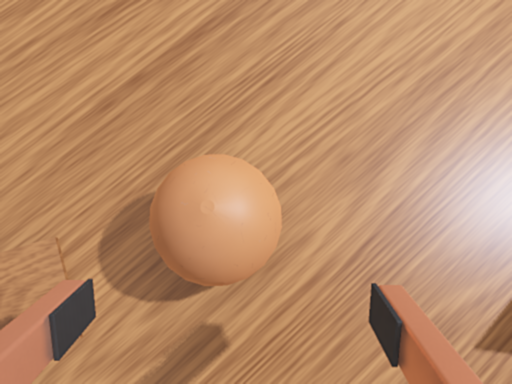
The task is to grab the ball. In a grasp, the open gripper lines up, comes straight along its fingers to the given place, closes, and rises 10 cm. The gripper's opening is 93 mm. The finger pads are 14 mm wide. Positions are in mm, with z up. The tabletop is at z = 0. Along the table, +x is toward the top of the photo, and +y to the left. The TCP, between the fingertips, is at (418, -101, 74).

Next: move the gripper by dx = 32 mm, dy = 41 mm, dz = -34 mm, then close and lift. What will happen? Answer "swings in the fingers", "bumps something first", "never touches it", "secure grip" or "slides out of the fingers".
bumps something first

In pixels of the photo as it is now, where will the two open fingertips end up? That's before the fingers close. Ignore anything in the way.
(46, 219) and (251, 222)
